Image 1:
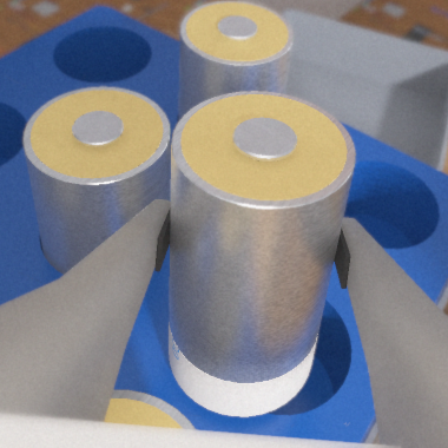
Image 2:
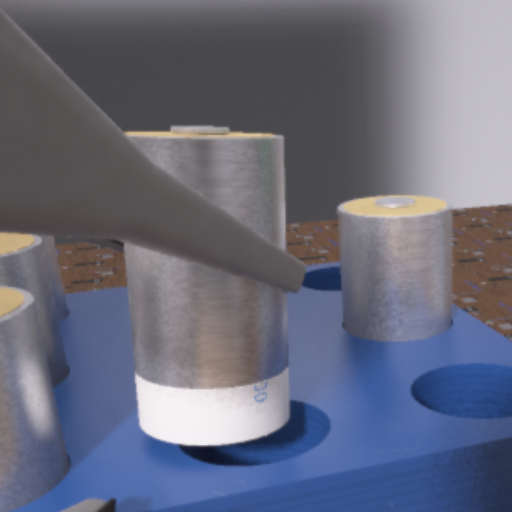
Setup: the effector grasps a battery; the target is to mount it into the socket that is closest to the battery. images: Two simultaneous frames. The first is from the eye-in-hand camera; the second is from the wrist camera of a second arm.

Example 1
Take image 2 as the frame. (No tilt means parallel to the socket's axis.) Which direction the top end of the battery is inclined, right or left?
It is inclined to the right.
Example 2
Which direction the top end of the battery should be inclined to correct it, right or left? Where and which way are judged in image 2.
It should be inclined to the left.
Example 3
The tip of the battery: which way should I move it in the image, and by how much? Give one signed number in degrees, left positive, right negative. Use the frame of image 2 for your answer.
-4°
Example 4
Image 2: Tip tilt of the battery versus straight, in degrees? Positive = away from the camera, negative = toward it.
-4°
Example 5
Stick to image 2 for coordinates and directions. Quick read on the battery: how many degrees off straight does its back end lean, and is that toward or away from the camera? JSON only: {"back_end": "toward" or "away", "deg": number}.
{"back_end": "away", "deg": 4}
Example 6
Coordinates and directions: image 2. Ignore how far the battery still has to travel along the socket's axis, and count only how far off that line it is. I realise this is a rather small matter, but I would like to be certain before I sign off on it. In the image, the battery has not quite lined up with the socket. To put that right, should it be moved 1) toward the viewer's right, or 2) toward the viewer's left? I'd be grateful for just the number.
1
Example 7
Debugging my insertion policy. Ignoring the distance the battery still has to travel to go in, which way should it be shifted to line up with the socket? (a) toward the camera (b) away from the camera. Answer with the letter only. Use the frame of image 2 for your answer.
a
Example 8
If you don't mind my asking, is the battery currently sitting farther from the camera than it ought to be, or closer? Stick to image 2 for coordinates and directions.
farther
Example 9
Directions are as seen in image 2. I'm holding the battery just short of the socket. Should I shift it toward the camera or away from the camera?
I should shift it toward the camera.
